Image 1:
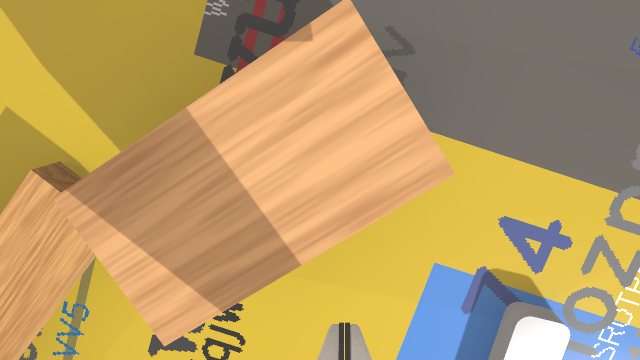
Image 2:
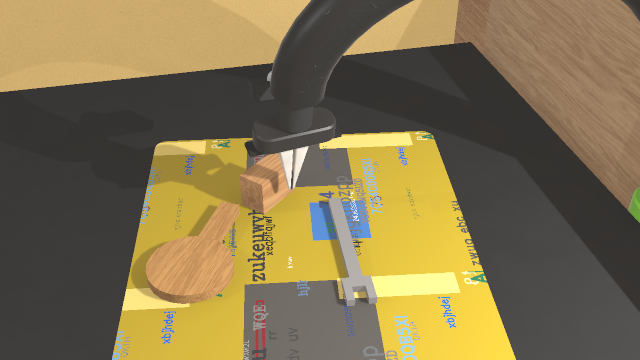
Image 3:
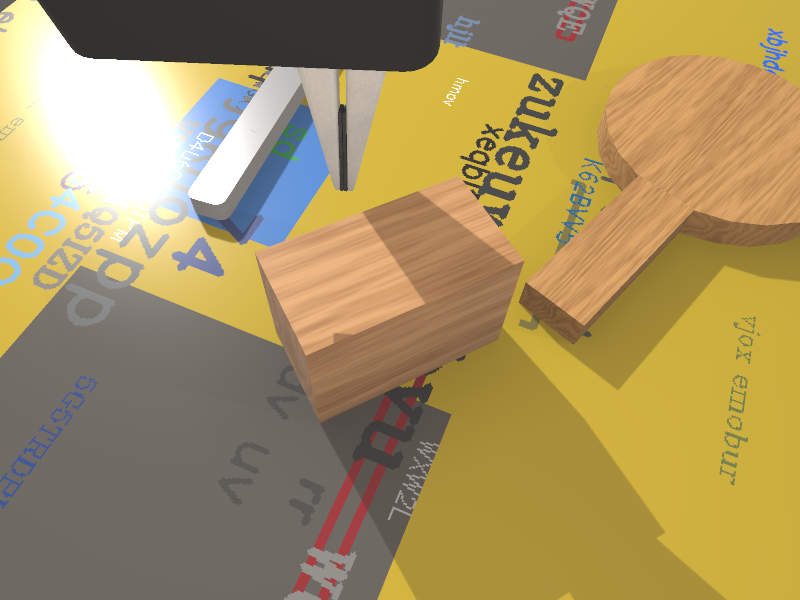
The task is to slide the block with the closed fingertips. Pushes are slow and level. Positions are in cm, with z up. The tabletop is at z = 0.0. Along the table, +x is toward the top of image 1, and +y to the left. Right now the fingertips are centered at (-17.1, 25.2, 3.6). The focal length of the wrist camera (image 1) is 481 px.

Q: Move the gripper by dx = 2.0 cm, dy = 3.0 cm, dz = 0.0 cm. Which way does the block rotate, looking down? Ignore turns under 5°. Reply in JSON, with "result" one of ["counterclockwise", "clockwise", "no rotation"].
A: {"result": "clockwise"}

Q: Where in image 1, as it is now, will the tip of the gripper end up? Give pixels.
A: (217, 251)
